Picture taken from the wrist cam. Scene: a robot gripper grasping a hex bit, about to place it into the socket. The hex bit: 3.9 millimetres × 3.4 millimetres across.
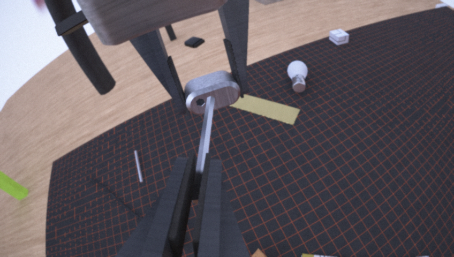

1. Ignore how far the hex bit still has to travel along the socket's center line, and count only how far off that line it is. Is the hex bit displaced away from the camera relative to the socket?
No
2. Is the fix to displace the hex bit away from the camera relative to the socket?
Yes
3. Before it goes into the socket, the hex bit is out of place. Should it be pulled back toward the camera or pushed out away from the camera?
Pushed out
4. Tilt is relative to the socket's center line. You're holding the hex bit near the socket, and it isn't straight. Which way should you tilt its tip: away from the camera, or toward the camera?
away
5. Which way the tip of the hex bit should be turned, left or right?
It should be turned to the left.
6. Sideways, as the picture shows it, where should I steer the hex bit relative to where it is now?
Further left
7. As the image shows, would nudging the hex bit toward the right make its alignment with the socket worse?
Yes
